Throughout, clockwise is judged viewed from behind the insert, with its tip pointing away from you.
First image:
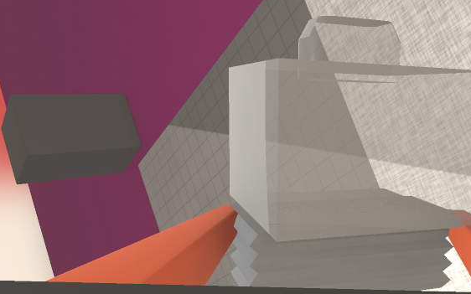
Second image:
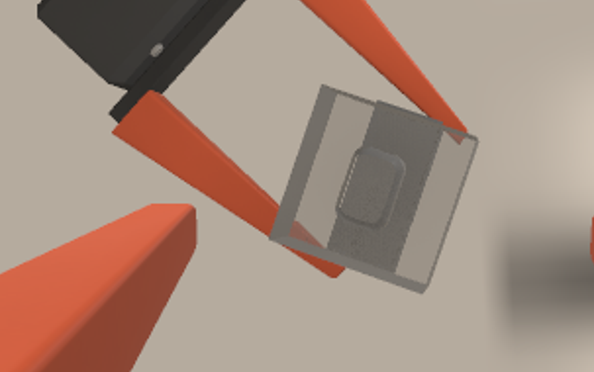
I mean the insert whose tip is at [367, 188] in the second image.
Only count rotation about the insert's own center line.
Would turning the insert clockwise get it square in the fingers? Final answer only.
no

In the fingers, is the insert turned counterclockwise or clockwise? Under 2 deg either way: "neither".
clockwise
